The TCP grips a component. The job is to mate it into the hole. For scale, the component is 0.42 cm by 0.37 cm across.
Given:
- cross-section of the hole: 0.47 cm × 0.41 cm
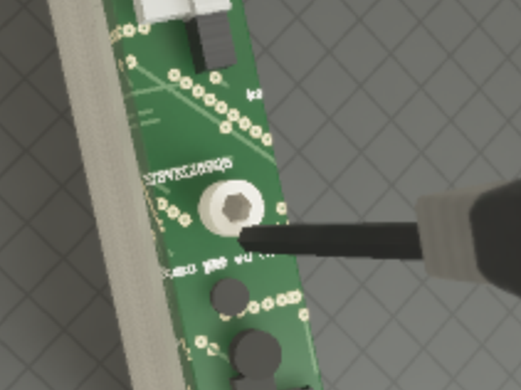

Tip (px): [250, 238]
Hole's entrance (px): [236, 208]
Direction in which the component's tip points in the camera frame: [-0.38, 0.01, 0.93]
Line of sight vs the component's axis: 23 deg
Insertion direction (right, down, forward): [-0.28, 0.00, 0.96]
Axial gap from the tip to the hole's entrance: 2.5 mm
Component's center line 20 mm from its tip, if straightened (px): [298, 241]
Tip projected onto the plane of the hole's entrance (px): [244, 238]
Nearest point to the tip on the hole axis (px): [242, 208]
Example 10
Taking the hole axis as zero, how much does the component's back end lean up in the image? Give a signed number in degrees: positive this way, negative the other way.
1
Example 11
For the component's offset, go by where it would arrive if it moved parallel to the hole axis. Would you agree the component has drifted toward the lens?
No
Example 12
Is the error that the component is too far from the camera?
Yes
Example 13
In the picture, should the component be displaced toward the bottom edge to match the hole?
No
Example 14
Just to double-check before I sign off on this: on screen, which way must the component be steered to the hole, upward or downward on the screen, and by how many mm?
Upward, 4.2 mm
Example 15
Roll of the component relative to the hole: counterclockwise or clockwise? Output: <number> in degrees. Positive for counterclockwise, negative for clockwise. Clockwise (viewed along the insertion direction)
-2
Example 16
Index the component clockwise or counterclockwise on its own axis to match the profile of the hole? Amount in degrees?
2 deg counterclockwise
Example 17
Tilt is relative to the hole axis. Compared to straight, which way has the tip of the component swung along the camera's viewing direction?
Toward the camera
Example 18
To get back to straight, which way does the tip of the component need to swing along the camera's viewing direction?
Away from the camera
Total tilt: 6 deg
